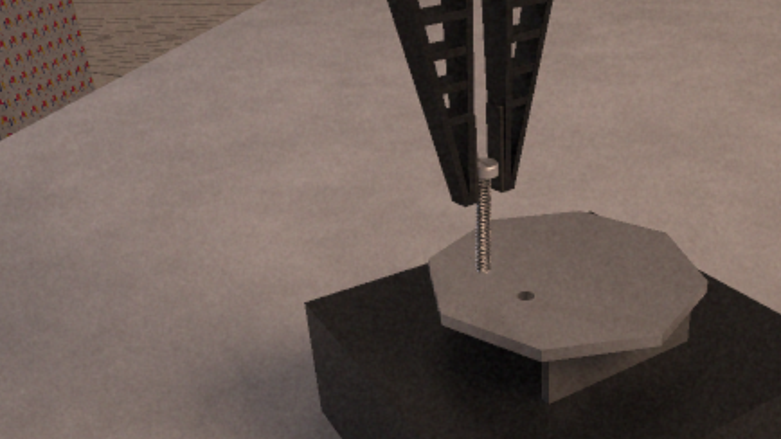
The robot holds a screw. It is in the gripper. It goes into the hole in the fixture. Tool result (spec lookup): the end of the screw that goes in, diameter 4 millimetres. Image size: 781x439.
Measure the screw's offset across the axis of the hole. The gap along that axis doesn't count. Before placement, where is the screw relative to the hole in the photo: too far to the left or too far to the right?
It's too far to the left.
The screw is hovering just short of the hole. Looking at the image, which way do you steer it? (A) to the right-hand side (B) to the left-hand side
A
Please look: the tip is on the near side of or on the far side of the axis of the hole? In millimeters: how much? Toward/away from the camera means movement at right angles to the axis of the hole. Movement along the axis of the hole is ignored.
near side, 0.7 mm
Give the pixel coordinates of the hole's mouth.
(525, 295)
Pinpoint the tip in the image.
(483, 270)
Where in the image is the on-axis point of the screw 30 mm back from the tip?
(483, 165)
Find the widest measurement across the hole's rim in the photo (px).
18 px
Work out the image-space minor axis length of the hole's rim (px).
9 px
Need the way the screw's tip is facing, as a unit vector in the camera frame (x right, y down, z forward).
[-0.02, 0.88, 0.47]
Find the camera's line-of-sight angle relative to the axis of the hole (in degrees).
59 deg
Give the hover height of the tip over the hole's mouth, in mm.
8.7 mm
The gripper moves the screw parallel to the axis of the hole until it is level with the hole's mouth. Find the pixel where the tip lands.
(484, 298)
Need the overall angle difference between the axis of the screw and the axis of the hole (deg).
2 deg
